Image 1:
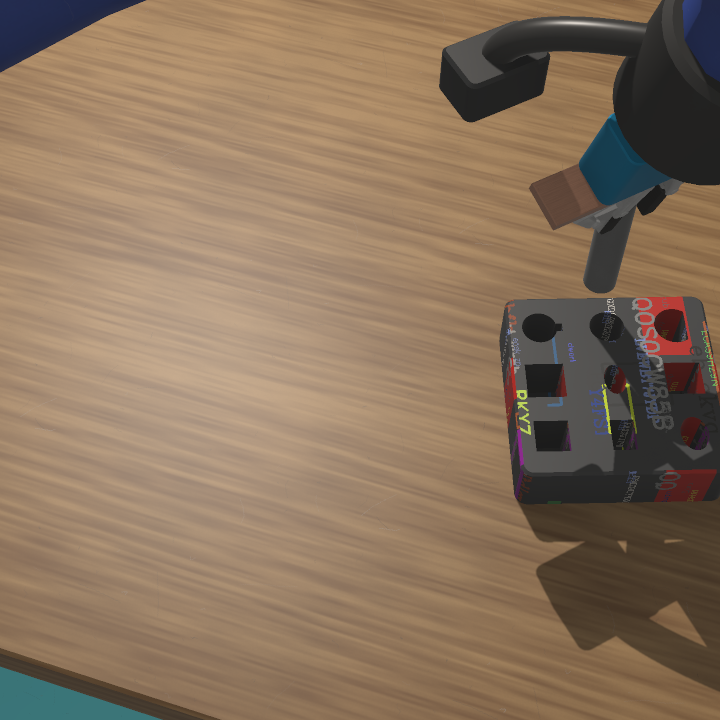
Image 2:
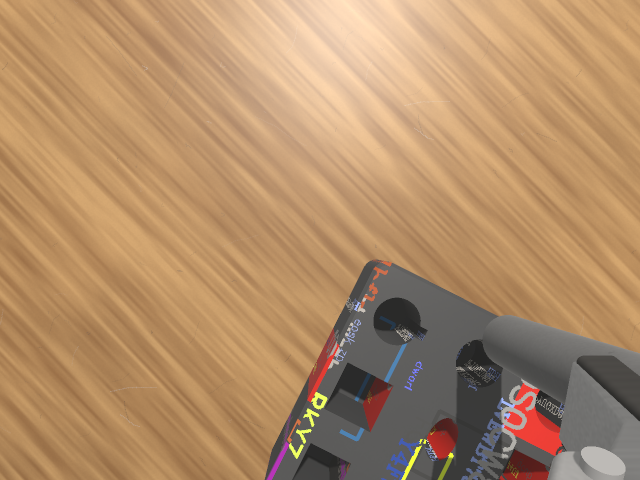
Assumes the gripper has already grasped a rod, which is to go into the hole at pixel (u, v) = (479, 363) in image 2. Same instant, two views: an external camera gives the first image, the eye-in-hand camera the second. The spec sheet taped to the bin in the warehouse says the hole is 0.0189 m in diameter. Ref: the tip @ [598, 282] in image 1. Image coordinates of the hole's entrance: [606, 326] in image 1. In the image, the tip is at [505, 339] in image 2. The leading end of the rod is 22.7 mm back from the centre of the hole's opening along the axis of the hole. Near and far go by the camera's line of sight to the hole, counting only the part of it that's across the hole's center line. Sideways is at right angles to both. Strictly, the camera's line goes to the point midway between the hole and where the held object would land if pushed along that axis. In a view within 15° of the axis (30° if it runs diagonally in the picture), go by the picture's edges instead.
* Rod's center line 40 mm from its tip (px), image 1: [610, 234]
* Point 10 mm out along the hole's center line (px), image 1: [610, 316]
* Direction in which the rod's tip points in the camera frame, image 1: [0.01, 0.56, 0.83]
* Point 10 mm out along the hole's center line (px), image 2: [490, 370]
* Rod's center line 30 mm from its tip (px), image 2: [555, 361]
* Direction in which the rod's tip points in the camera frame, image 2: [0.00, 0.04, 1.00]
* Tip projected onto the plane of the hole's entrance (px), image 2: [479, 327]
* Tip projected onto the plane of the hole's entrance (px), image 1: [592, 307]

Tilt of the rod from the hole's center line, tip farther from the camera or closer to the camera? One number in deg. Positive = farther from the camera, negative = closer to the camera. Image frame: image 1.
-1
